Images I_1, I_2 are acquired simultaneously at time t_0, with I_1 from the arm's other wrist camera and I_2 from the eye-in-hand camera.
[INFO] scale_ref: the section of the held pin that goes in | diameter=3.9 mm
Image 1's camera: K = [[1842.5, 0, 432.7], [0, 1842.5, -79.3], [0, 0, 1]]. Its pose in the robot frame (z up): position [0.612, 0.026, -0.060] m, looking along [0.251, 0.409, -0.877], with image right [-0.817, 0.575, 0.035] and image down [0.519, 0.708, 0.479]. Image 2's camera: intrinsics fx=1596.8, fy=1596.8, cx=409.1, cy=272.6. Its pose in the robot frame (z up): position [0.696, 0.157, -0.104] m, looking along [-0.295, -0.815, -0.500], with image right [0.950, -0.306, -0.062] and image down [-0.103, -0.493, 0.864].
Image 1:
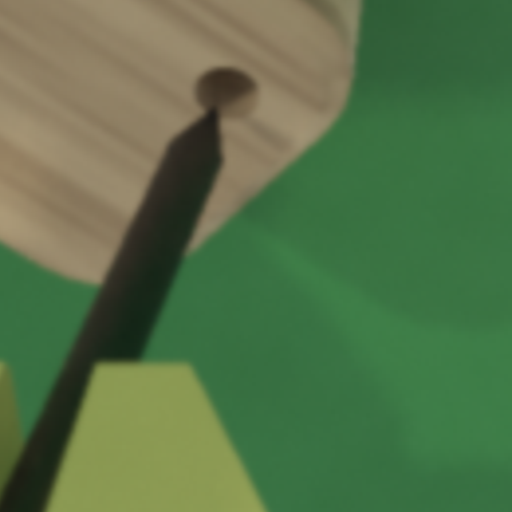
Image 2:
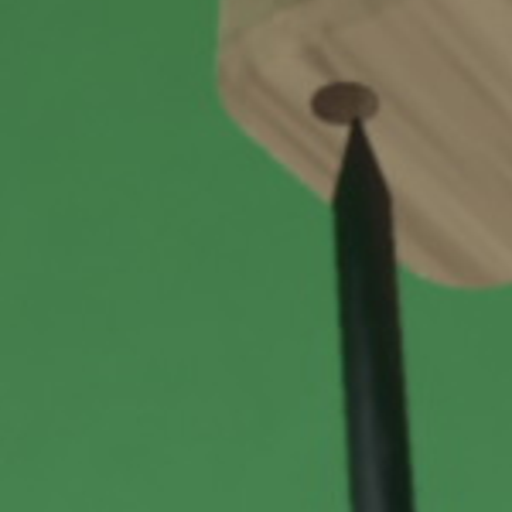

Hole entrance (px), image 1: (227, 93)
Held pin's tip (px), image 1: (215, 110)
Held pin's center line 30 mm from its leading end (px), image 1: (86, 399)
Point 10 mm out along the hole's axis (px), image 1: (206, 191)
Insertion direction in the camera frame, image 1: [0.04, -0.55, 0.83]
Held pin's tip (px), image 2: (356, 119)
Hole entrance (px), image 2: (344, 104)
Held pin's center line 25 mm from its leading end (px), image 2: (381, 487)
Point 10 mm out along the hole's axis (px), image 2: (346, 228)
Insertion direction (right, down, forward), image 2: [-0.03, -0.83, 0.55]
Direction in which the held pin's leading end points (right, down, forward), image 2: [-0.07, -0.91, 0.41]
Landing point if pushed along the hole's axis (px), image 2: (356, 102)
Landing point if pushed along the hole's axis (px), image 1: (217, 97)

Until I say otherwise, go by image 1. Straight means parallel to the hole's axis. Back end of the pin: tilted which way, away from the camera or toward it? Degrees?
Toward the camera, 7°

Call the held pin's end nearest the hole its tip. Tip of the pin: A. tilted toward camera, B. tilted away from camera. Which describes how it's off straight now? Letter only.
B

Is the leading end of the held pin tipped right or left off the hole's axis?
Right

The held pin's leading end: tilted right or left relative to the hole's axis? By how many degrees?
Right, 7°
